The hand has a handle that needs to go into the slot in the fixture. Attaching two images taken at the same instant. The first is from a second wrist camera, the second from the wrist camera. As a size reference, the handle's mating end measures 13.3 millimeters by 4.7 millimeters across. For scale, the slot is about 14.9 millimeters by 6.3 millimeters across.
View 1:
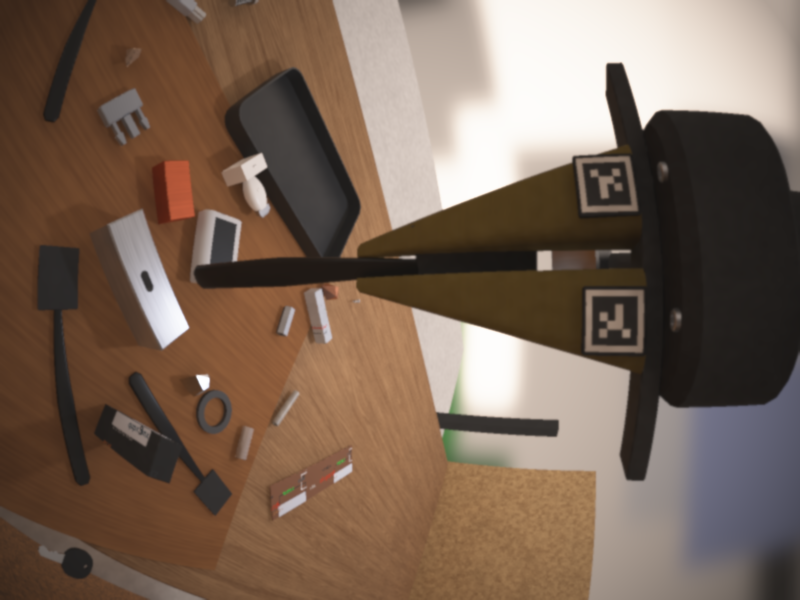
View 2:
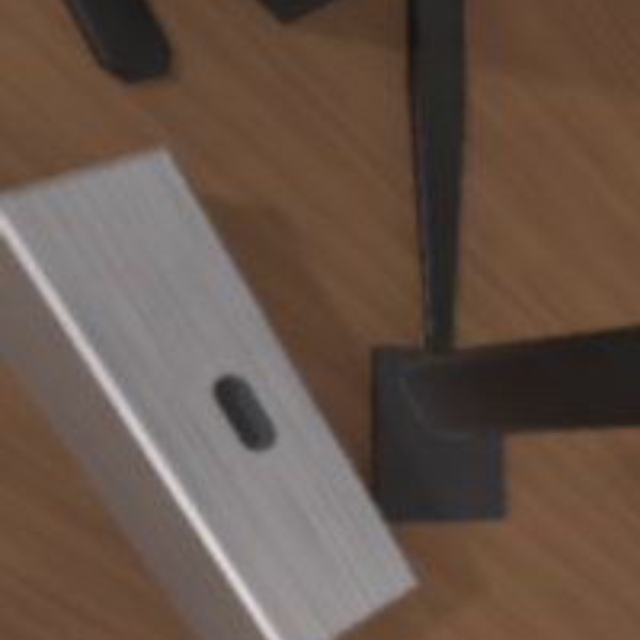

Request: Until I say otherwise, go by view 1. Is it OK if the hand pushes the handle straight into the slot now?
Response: Yes. It's lined up and straight, so slide it straight in.
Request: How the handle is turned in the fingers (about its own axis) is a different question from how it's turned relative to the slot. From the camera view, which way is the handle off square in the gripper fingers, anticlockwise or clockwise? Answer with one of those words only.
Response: anticlockwise
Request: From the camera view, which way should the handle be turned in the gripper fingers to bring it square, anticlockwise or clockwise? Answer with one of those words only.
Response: clockwise
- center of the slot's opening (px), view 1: (147, 281)
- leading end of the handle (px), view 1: (197, 277)
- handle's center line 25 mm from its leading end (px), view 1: (226, 275)
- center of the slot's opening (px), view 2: (245, 413)
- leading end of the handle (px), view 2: (417, 397)
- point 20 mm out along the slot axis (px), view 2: (295, 409)
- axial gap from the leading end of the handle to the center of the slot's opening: 59.4 mm
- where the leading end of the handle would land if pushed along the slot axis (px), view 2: (247, 412)
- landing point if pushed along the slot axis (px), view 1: (146, 281)
